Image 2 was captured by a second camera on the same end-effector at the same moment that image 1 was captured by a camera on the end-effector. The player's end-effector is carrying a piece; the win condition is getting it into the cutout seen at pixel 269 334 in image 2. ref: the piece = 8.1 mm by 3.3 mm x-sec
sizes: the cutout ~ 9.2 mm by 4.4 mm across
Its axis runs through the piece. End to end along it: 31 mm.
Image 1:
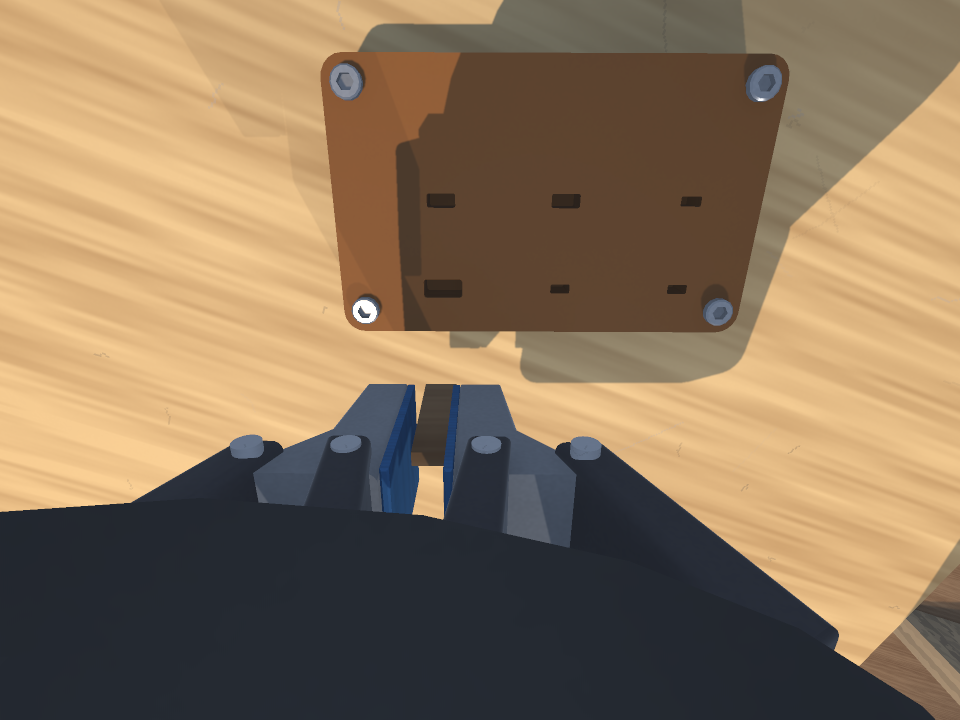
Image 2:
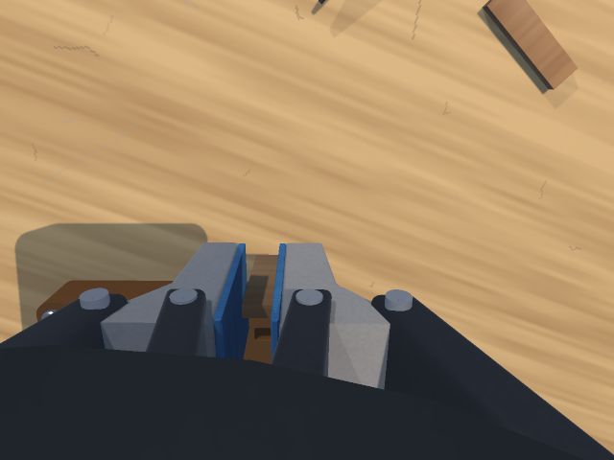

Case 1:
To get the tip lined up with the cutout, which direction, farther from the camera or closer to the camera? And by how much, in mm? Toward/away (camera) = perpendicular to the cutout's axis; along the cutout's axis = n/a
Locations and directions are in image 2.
26.2 mm farther
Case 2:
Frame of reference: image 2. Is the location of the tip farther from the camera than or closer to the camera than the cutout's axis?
Closer
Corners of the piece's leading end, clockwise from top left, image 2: x=256, y=254, x=283, y=254, x=283, y=265, x=256, y=265
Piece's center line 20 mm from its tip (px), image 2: x=264, y=290
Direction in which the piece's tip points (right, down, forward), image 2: [0.01, -0.30, 0.95]
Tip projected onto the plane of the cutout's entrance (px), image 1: x=441, y=387
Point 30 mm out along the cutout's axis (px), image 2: x=260, y=402
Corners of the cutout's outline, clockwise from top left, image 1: x=423, y=279, x=461, y=279, x=462, y=297, x=424, y=297
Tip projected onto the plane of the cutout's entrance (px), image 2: x=270, y=258
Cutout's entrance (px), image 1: x=442, y=288
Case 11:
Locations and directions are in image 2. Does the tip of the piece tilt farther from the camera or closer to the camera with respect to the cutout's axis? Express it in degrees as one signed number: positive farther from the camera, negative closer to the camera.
2
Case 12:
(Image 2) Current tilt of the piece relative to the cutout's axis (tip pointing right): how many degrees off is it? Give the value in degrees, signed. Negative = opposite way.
0
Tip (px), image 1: x=441, y=389
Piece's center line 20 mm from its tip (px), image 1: x=435, y=430
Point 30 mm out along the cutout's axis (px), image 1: x=432, y=324
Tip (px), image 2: x=269, y=260
